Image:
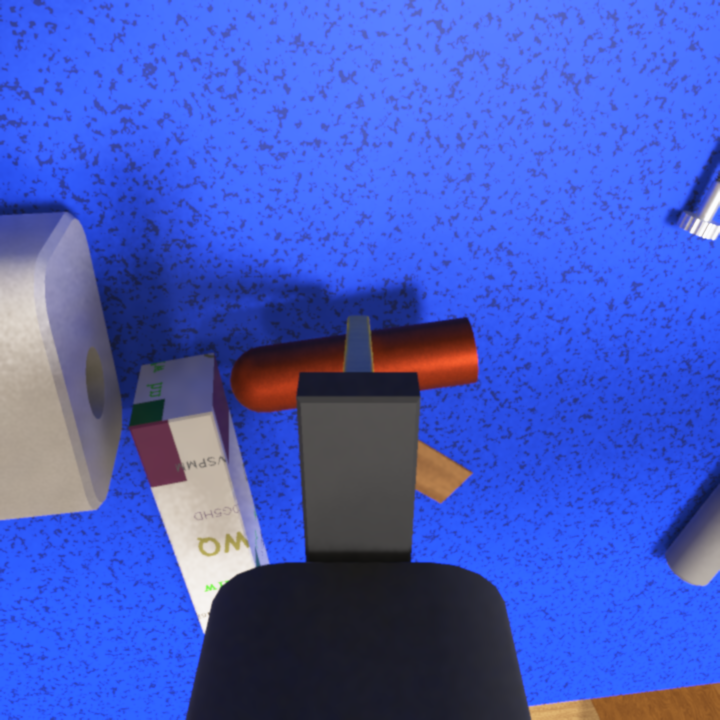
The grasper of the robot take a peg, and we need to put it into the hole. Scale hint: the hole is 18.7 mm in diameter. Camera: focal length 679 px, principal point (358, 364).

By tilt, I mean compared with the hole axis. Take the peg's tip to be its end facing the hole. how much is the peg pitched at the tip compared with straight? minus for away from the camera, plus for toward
-7°
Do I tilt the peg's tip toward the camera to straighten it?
Yes.
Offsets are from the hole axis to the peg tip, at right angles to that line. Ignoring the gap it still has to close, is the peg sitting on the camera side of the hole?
No
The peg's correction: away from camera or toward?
Toward the camera.
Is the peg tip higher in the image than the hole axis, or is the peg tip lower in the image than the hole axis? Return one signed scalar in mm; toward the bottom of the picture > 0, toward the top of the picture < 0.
3.3
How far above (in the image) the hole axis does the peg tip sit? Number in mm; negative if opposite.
-3.3
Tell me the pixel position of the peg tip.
(231, 384)
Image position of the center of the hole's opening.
(95, 382)
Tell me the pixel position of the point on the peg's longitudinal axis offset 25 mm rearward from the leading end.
(324, 370)
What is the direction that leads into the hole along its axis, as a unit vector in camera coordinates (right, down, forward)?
[-0.99, 0.08, -0.14]
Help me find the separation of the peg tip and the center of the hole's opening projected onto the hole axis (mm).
34.1
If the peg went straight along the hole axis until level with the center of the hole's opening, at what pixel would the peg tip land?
(98, 395)
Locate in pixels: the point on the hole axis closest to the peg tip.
(230, 371)
